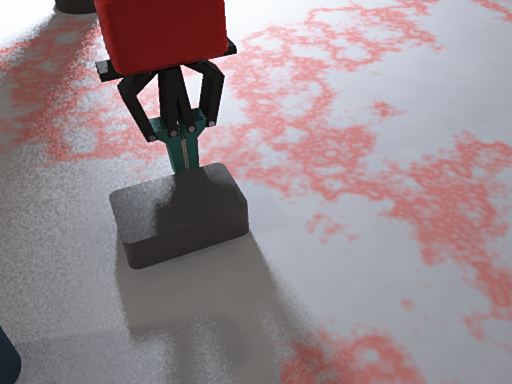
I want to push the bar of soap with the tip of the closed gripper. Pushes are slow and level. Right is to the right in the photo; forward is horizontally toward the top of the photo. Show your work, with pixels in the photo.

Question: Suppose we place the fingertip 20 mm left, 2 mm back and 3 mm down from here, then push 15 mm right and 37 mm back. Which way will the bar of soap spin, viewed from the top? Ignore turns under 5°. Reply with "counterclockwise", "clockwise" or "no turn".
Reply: Center of mass: (179, 212)
Path: (160, 176) to (174, 208)
Looking along the push, its line passes 1 mm right of the center of mass.
That leaves almost no lever to turn it.
Answer: no turn
